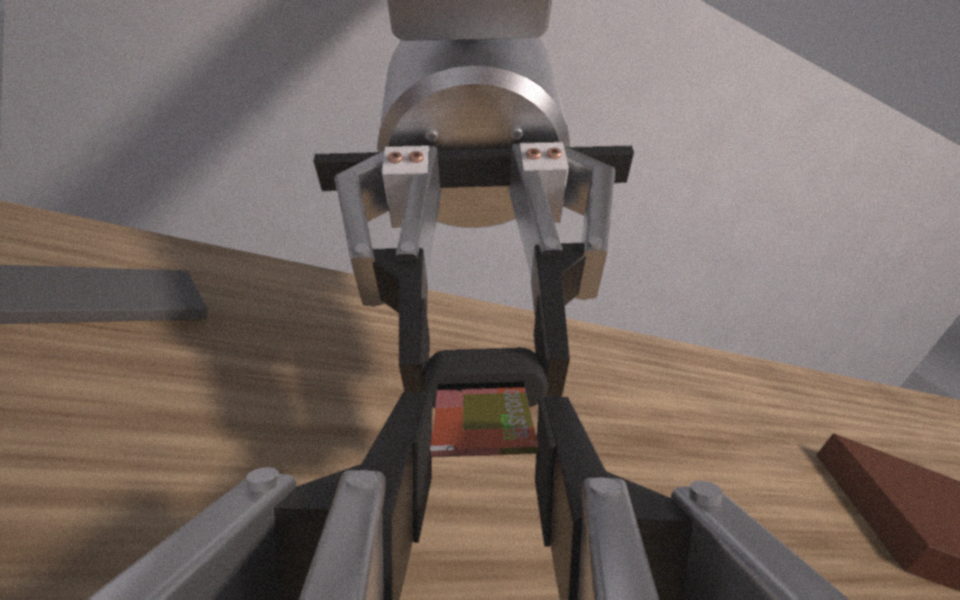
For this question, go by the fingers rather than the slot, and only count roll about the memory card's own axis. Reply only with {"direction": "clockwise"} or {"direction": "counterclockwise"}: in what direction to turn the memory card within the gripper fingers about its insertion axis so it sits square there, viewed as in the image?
{"direction": "clockwise"}

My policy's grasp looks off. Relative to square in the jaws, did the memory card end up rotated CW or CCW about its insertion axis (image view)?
CCW

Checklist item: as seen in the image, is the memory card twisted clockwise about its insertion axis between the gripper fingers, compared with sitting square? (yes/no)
No
